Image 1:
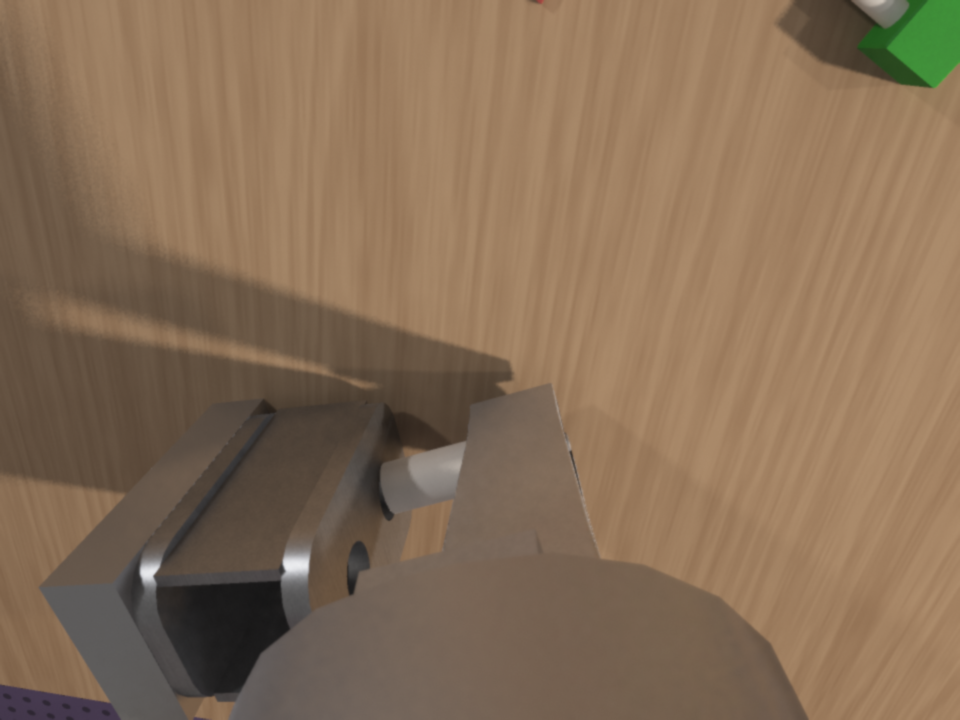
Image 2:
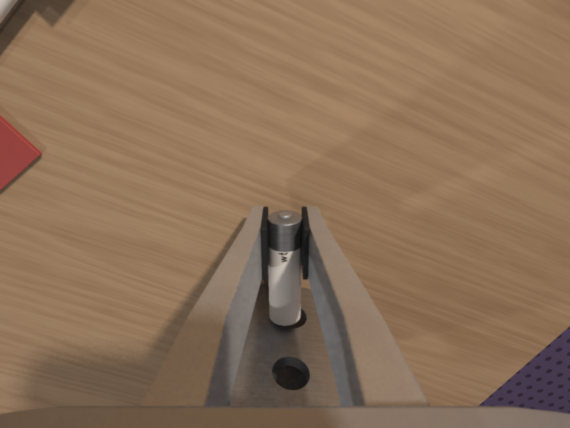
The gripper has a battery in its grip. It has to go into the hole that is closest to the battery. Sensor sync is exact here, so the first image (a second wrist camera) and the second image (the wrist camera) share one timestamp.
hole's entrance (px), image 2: (290, 315)

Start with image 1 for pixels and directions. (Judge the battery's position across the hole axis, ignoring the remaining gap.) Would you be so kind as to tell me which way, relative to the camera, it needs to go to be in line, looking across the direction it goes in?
Away from the camera
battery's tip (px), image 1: (389, 488)
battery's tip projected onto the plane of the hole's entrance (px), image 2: (284, 317)
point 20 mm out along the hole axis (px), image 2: (297, 282)
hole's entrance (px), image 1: (388, 493)
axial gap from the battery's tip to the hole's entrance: 0.0012 m
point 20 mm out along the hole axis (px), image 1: (457, 488)
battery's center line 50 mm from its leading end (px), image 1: (564, 442)
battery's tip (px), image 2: (285, 315)

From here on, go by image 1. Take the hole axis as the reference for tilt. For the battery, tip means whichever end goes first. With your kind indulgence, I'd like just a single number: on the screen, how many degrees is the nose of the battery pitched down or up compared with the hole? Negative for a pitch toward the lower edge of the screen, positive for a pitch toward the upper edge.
-9.8°

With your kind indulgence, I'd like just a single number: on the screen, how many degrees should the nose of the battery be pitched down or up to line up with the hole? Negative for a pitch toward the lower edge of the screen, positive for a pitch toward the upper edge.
+9.8°
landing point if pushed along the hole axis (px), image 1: (384, 488)
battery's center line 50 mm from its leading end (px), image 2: (285, 216)
